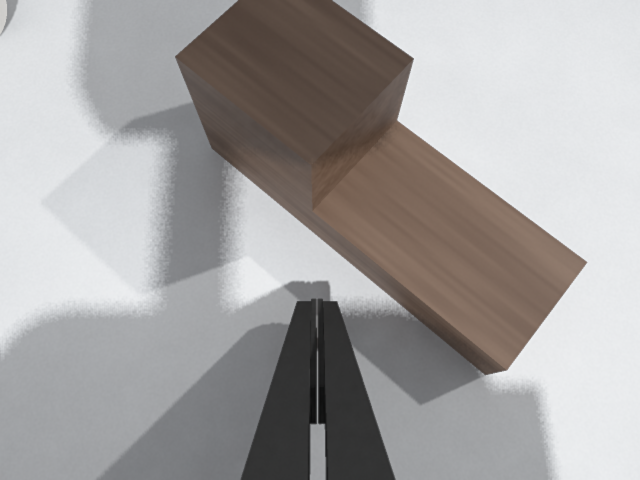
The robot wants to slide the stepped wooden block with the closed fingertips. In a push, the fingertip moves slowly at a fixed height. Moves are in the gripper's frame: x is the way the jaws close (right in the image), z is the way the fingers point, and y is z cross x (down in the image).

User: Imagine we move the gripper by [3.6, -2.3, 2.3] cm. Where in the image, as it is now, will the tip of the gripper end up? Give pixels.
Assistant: [464, 180]

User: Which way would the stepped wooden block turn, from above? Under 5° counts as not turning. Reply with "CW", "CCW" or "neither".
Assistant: CCW

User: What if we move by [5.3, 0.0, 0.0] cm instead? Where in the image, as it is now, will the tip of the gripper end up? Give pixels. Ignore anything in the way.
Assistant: [550, 314]

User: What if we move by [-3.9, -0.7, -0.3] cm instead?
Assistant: [134, 299]
